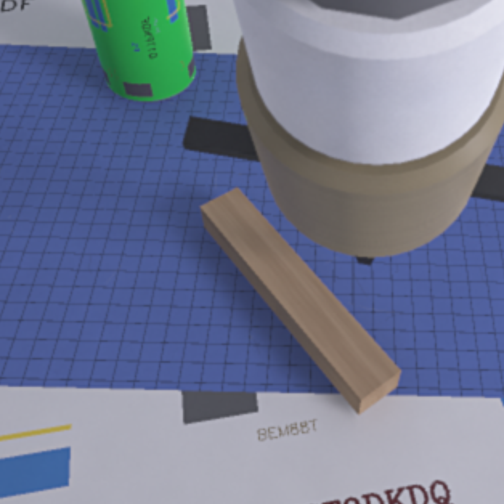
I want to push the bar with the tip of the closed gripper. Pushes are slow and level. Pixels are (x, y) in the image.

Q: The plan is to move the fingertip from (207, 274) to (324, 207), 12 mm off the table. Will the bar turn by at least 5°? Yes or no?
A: Yes
